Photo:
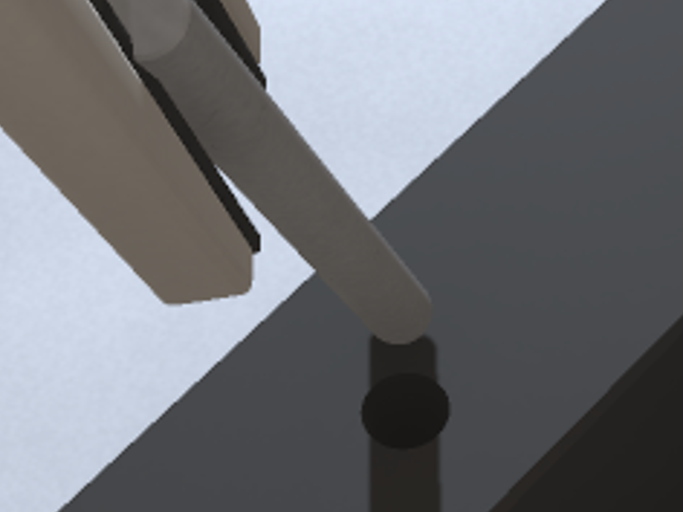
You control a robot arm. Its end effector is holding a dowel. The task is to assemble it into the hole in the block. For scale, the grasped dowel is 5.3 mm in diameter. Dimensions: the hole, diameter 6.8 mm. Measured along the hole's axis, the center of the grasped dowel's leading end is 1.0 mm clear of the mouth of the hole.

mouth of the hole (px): (405, 410)
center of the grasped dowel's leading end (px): (399, 312)
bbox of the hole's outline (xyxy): [361, 372, 449, 449]
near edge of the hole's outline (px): (413, 448)
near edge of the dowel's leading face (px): (408, 343)
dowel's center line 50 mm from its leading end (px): (240, 128)
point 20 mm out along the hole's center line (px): (375, 267)
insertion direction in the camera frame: [-0.01, 0.49, 0.87]
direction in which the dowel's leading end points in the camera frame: [0.06, 0.17, 0.98]
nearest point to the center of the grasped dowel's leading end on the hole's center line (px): (404, 404)
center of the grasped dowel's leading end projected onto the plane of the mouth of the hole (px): (401, 318)

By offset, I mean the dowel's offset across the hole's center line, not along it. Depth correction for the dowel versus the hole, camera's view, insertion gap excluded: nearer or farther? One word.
nearer

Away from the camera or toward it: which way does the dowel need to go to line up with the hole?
toward

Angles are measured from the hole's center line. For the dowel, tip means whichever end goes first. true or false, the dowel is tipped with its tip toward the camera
false

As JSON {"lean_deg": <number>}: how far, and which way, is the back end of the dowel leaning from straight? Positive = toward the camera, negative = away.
{"lean_deg": 18}

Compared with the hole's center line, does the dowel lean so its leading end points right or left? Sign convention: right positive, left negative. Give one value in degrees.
+8

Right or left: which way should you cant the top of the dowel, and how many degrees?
Right, 8 degrees
